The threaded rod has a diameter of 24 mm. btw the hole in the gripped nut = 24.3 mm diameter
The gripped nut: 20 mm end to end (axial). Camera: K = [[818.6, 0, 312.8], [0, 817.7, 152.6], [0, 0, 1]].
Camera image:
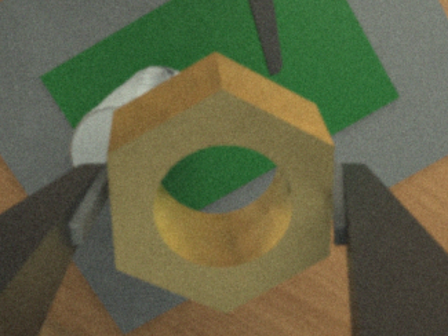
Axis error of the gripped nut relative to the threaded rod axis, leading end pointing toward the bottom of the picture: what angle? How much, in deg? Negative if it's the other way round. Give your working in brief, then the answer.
Leading end at (217, 159)
20 mm back along its center line: (224, 207)
If it were straight, that would be at (209, 186)
The difference has a component of 21.9 px toward the bottom of the picture
At about 5.51 px/mm, that's 21.9 / 5.51 = 4.0 mm
Its tail end leans asin(4.0 / 20) = 12° that way, so its leading end points toward the top of the picture
Answer: -12

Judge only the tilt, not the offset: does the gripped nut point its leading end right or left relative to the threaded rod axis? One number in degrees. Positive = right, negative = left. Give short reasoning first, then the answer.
Leading end at (217, 159)
20 mm back along its center line: (224, 207)
If it were straight, that would be at (209, 186)
The difference has a component of 13.7 px right
At about 5.76 px/mm, that's 13.7 / 5.76 = 2.4 mm
Its tail end leans asin(2.4 / 20) = 7° that way, so its leading end points left
Answer: -7

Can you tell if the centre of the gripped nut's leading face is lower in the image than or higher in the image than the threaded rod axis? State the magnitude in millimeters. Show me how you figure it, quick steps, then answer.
Leading end at (217, 159), threaded rod at (117, 153)
Gap along the axis ≈ 35.4 mm
Pushed straight on, it lands at (227, 124)
Its miss has a component of 27.8 px toward the top of the picture
Scale that way ≈ 4.08 px/mm
Offset = 27.8 / 4.08 = 6.8 mm
Answer: Higher, 6.8 mm

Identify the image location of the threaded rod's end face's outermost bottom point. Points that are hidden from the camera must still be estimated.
(119, 197)

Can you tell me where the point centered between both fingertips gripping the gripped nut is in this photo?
(224, 170)

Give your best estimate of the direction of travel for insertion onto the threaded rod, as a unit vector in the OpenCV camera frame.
[-0.05, -0.23, 0.97]

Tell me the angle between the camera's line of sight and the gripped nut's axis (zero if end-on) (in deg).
25 deg

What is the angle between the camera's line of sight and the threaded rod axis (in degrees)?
17 deg

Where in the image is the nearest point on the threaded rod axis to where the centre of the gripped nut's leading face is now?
(83, 194)
